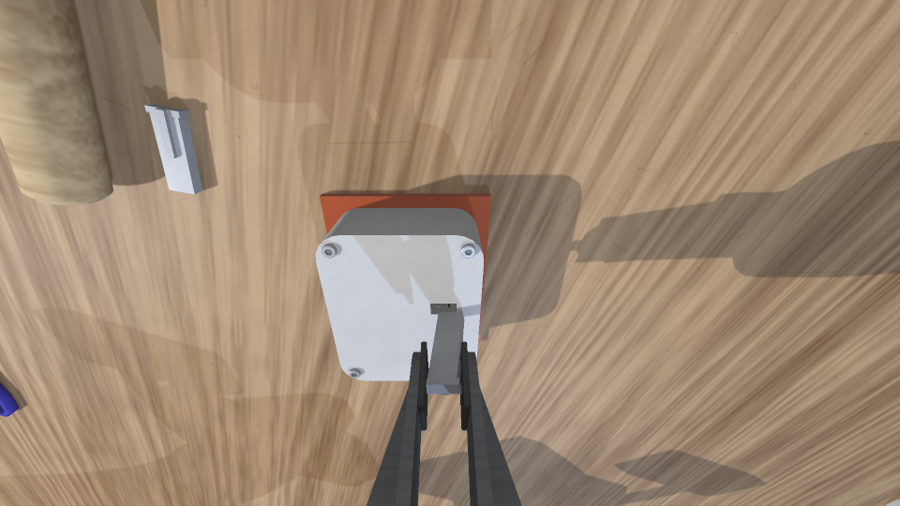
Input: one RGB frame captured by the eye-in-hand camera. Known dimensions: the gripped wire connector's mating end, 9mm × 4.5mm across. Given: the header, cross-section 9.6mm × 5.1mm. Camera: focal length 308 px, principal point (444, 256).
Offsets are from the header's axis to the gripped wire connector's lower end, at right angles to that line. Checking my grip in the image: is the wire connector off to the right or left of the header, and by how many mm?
Right, 3 mm

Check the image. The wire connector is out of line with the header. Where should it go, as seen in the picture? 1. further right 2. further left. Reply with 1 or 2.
2

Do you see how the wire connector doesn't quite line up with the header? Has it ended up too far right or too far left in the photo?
It's ended up too far right.

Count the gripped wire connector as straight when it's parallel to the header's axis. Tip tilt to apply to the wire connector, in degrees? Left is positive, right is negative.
+6°

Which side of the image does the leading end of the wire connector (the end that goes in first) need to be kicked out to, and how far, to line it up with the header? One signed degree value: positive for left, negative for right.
6°

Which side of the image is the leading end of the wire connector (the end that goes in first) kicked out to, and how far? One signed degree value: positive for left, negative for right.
-6°

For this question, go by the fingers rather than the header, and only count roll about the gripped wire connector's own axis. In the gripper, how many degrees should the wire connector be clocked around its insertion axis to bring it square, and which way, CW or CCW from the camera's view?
11° CW

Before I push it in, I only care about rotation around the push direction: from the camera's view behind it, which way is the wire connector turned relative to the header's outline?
Counterclockwise

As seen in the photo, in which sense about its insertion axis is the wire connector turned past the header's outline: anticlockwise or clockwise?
anticlockwise

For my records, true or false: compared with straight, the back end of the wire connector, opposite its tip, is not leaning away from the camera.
False

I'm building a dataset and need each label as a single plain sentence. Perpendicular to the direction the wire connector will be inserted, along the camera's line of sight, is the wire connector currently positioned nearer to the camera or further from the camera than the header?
It is positioned further from the camera.
